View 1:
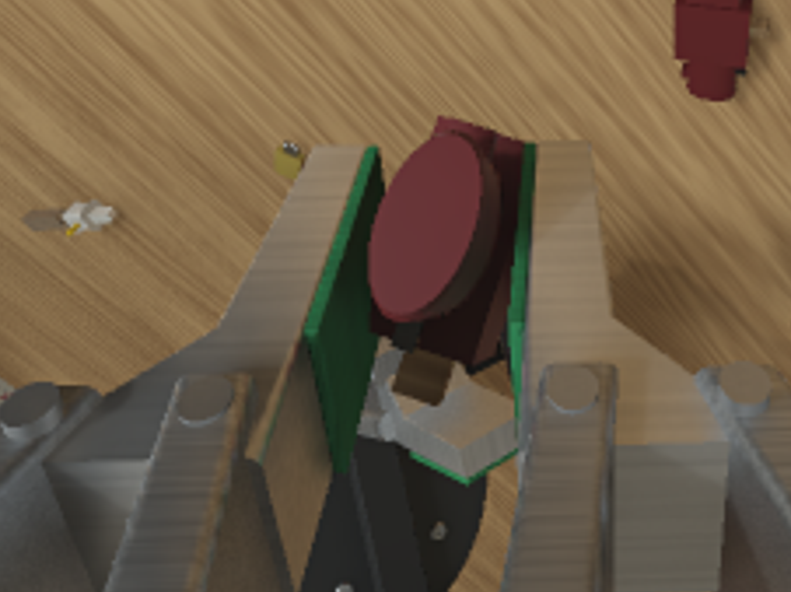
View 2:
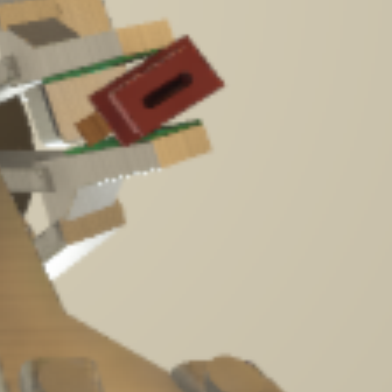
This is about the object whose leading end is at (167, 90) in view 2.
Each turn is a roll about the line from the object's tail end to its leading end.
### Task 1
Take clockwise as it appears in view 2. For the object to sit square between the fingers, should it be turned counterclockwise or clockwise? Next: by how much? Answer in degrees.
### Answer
18° clockwise
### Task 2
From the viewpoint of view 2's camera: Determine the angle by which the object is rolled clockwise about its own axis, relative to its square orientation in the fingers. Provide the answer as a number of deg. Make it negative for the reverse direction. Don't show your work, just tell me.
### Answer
-18
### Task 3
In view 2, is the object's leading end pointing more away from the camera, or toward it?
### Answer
Toward
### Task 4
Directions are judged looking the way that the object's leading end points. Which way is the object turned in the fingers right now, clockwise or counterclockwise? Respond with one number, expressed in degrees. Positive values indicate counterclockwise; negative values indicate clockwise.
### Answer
-18
